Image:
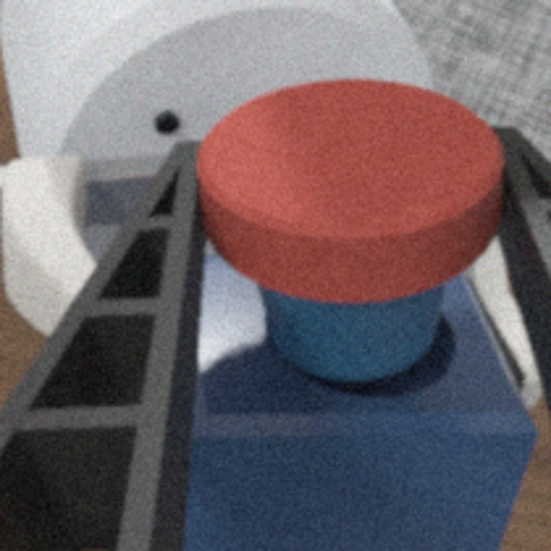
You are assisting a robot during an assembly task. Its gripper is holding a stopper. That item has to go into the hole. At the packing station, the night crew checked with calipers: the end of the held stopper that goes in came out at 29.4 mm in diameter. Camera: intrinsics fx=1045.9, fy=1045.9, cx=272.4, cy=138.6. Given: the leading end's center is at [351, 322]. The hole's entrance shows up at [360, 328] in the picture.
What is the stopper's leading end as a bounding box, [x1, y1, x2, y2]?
[269, 272, 434, 380]

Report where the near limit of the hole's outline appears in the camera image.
[347, 393]

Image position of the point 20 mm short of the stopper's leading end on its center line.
[349, 211]

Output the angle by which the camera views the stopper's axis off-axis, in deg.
50.0

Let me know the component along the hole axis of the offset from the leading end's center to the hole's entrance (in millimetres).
3.3

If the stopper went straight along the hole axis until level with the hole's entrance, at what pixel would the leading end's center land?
[348, 339]

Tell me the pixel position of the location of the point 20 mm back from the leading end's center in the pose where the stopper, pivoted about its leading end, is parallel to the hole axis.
[374, 212]

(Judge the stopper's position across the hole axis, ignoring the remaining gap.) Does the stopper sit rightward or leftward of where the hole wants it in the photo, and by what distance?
Leftward, 1.4 mm

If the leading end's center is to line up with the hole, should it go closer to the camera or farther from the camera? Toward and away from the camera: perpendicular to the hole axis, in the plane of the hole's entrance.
farther

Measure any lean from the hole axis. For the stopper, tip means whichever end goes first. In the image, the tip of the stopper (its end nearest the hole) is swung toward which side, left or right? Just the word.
right

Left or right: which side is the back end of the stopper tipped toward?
Left

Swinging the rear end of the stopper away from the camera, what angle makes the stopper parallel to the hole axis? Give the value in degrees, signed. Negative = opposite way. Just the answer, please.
2.2
